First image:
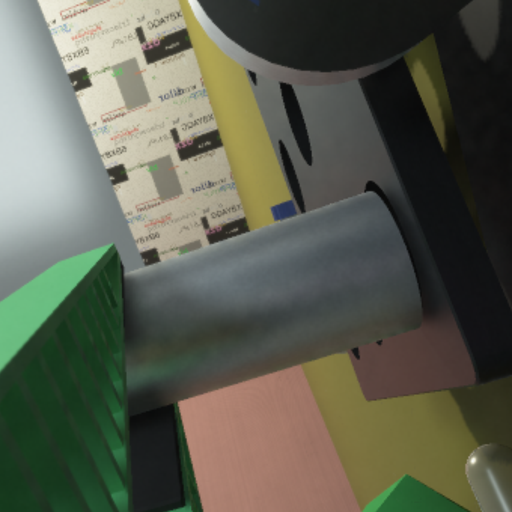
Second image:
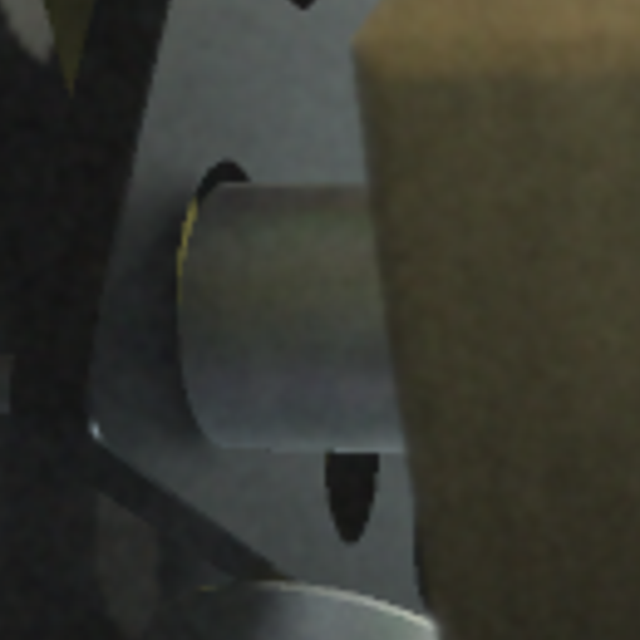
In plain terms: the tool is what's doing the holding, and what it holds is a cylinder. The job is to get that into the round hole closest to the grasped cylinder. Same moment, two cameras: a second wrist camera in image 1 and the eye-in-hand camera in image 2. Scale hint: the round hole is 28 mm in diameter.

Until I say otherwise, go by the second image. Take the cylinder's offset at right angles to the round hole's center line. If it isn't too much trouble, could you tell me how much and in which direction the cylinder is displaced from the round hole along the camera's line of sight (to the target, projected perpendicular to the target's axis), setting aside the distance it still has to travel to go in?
3 mm toward the camera
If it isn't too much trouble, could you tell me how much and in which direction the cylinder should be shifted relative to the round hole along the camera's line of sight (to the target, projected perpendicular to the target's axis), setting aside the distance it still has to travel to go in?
3 mm away from the camera
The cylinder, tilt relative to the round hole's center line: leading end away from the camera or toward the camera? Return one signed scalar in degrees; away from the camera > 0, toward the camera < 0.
0
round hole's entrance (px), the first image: [391, 250]
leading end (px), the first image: [392, 259]
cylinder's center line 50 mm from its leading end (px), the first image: [138, 341]
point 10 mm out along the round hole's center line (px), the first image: [340, 267]
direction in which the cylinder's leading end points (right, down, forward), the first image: [0.94, -0.31, -0.15]
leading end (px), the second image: [228, 315]
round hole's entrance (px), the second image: [228, 294]
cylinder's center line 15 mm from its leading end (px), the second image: [367, 317]
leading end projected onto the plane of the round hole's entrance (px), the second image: [217, 315]
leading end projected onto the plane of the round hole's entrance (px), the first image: [398, 257]
